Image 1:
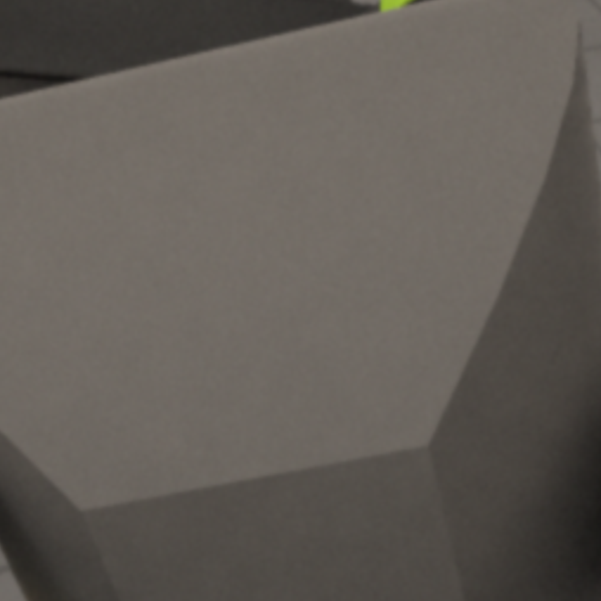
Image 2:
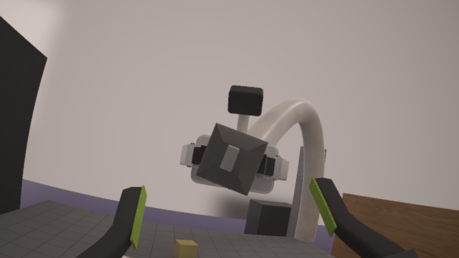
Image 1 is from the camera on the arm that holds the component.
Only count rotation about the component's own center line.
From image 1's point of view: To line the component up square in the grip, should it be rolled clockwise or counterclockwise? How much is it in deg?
13° clockwise
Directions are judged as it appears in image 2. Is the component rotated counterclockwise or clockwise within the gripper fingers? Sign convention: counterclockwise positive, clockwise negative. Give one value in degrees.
-13
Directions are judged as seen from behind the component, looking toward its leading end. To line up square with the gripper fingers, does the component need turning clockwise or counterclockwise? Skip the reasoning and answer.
clockwise
